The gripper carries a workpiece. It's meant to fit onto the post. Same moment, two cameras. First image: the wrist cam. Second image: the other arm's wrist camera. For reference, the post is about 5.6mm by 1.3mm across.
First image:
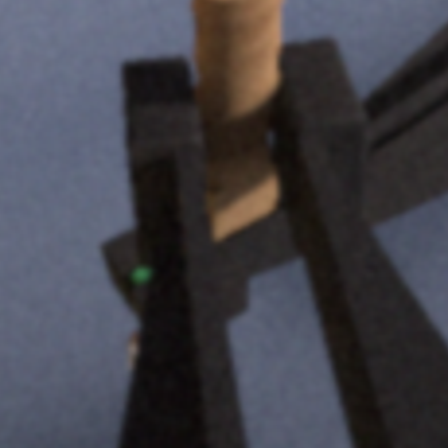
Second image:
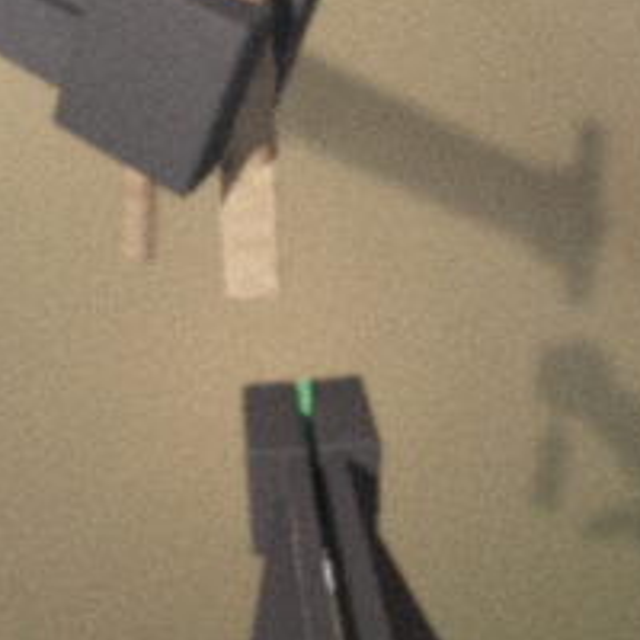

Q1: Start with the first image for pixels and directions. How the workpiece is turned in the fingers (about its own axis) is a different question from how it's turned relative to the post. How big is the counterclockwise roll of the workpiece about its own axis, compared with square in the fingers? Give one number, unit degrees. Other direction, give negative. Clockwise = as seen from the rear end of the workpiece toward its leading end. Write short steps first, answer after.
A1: Across its leading end, its midline runs from (201, 226) to (263, 193)
Square in the fingers, that would run from (196, 214) to (269, 205)
So it's rolled about 25° counterclockwise
Answer: 25

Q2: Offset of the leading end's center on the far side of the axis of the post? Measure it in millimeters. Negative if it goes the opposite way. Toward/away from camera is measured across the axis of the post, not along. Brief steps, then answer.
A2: The first image: leading end at (232, 210), post at (149, 268)
The second image: leading end at (251, 277), post at (304, 388)
Let g be the gap along the axis, d the offset away from the first image's camera, and s the offset to the right in the first image
s ≈ 13.3 mm
In the first image it looks 7.6 mm out along the axis: 0.36 g + 0.93 d - 0.08 s = 7.6
In the second image it looks 14.7 mm out along the axis: 0.8 g - 0.24 d - 0.56 s = 14.7
Solving: g = 27.3 mm, d = -1.3 mm
Answer: -1.3

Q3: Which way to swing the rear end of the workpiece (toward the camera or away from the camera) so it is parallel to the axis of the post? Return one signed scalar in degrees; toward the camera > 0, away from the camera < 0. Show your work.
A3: If it were straight, the workpiece would be seen about 24° from end-on
It's seen about 24° from end-on
Its rear end leans 24 - 24 = 0°
Answer: 0

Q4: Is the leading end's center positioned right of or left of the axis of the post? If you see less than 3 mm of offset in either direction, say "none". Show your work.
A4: Leading end at (232, 210), post at (149, 268)
Gap along the axis ≈ 27.3 mm
Pushed straight on, it lands at (230, 271)
Its miss has a component of 81.0 px right
Scale that way ≈ 6.11 px/mm
Offset = 81.0 / 6.11 = 13.3 mm
Answer: right
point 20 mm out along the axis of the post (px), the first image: (144, 225)
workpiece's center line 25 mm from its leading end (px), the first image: (235, 137)
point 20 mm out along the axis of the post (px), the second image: (302, 278)
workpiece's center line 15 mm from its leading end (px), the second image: (246, 172)
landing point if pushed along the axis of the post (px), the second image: (259, 437)
